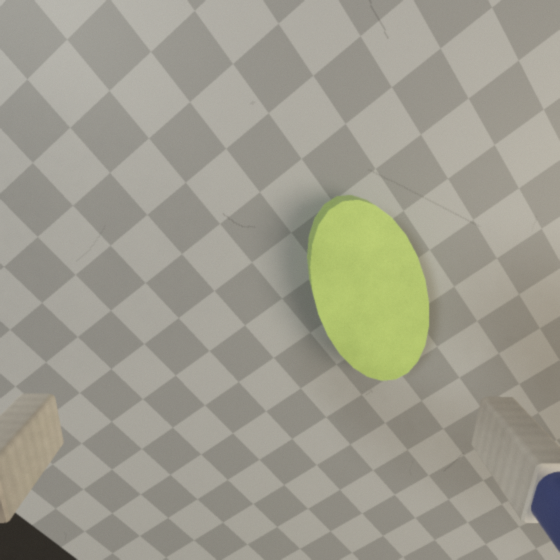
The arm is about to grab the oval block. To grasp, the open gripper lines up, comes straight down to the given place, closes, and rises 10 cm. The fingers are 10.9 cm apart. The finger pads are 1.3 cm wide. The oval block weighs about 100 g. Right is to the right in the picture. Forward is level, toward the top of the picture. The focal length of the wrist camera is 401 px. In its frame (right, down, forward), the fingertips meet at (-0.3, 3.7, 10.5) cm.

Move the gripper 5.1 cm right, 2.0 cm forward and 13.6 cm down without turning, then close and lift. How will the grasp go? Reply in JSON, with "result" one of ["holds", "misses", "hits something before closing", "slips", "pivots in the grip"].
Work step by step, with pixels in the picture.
Open fingertips: (265, 232) and (456, 235)
Their height above the table: 0.7 cm
Way in: clear.
The fingers overlap it by 1.4 cm from their tips.
Width at the pads: 5.5 cm
Once gripped, the pads press on it about 20° from head-on.
Weight: about 100 g
Center of mass: (367, 290), 3.4 cm horizontally from the middle of where it's gripped
The pads can hold that.
Answer: {"result": "holds"}

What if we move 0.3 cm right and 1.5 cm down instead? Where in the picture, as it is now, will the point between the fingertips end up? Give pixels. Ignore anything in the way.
(281, 387)

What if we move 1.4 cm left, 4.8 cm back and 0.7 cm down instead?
(227, 531)

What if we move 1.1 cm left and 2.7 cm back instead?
(231, 500)

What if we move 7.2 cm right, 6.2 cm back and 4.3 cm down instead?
(444, 474)

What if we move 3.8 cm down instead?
(271, 349)

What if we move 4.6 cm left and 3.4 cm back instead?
(113, 520)

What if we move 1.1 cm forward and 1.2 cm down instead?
(270, 360)

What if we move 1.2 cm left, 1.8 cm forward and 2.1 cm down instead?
(228, 324)
